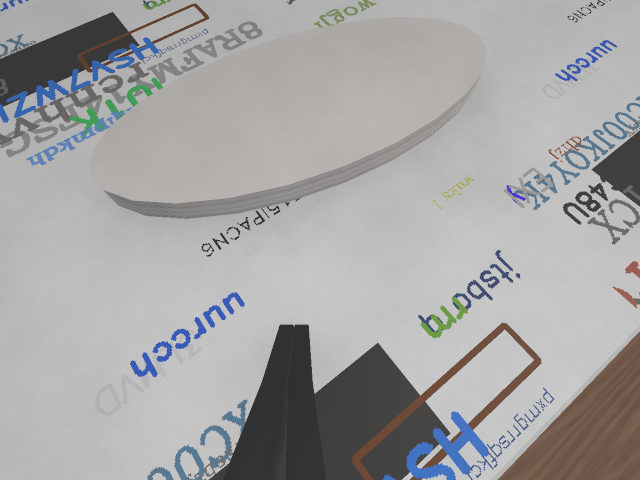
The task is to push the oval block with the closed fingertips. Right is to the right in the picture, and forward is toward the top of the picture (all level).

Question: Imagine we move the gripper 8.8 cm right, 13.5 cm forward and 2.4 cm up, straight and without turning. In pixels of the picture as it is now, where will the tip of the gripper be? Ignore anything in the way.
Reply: (495, 22)

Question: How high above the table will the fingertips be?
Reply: 3.2 cm

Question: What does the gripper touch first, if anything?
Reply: Nothing

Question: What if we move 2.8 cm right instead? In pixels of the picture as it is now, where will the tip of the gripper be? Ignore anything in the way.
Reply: (374, 341)

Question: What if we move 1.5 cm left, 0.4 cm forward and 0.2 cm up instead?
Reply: (251, 328)

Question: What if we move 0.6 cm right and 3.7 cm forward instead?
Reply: (311, 244)

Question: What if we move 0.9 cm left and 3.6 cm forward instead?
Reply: (273, 247)

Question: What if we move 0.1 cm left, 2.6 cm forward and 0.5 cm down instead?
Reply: (295, 276)
